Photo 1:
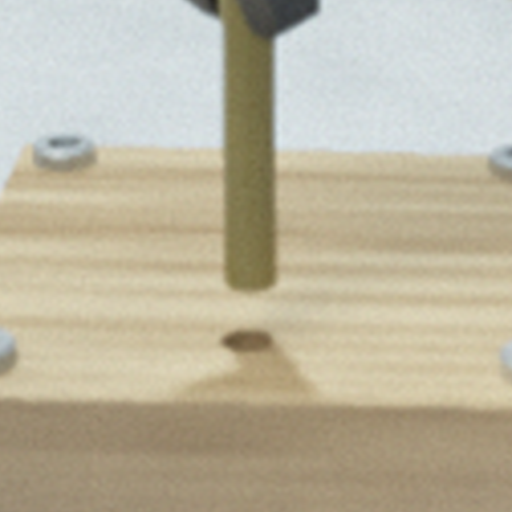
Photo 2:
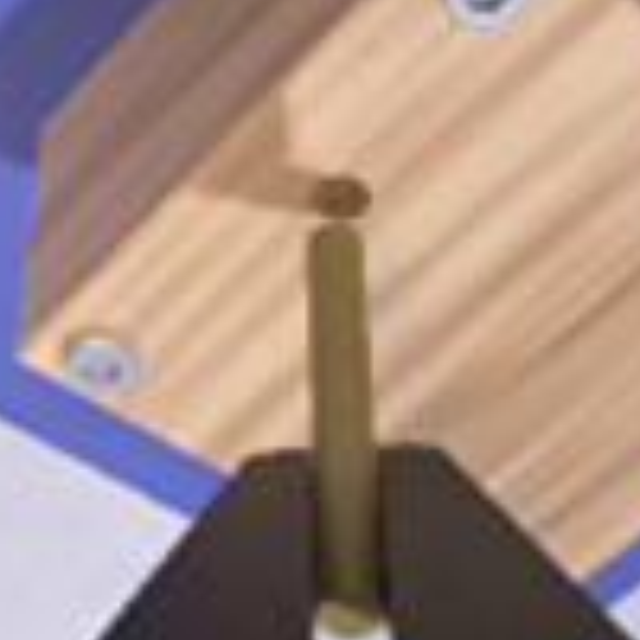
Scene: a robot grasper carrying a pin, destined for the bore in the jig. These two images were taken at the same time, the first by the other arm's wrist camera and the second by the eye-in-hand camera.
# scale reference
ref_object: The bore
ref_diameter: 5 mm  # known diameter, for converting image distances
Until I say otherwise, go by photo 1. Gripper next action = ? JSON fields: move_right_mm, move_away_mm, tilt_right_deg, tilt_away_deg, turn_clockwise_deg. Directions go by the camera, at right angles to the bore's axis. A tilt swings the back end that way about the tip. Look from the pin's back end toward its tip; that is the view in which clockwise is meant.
{"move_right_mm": -0.4, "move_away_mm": 0.6, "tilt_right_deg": 0, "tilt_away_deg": 0, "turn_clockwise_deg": 0}
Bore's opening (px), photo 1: (247, 341)
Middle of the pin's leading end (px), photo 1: (251, 281)
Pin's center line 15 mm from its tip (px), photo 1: (249, 122)
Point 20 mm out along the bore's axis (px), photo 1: (245, 131)
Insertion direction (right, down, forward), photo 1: [-0.04, 0.92, 0.39]
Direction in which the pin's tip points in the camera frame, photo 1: [-0.04, 0.92, 0.39]
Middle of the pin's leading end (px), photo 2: (334, 245)
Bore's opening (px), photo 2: (340, 198)
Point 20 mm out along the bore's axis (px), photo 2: (348, 365)
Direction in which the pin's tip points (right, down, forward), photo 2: [-0.08, -0.71, 0.70]
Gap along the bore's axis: 6.1 mm
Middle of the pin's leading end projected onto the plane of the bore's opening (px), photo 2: (332, 198)
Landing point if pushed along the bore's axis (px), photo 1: (251, 343)
